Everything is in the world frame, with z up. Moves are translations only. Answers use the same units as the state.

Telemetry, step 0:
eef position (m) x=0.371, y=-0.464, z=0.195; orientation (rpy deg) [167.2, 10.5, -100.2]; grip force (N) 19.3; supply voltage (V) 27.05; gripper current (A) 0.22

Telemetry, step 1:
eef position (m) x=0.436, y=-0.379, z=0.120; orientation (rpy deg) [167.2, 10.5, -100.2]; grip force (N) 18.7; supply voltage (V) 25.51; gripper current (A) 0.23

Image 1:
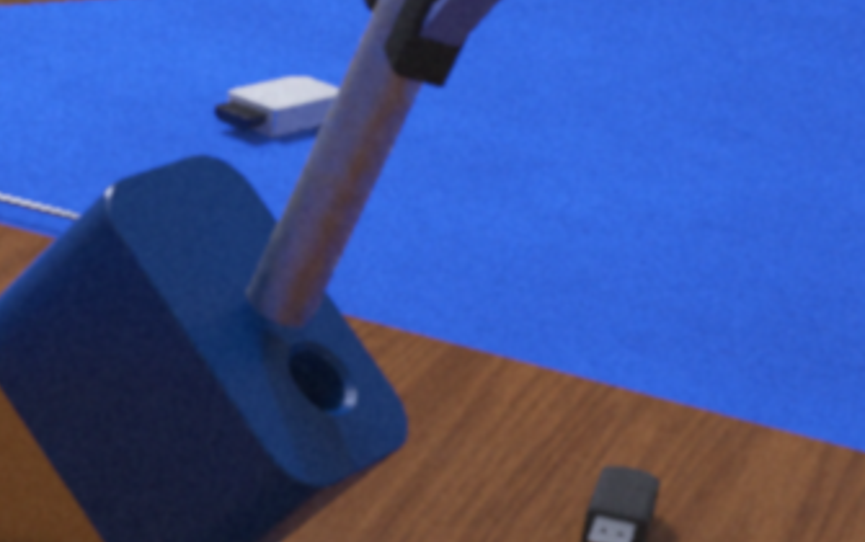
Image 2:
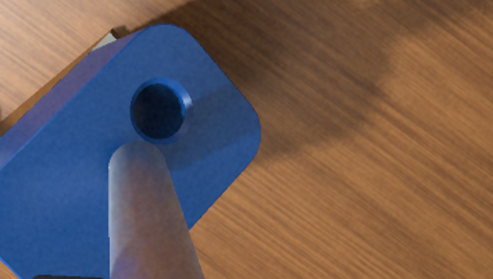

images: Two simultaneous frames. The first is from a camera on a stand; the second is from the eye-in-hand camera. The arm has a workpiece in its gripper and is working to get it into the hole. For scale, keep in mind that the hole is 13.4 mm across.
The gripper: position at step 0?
x=0.371, y=-0.464, z=0.195
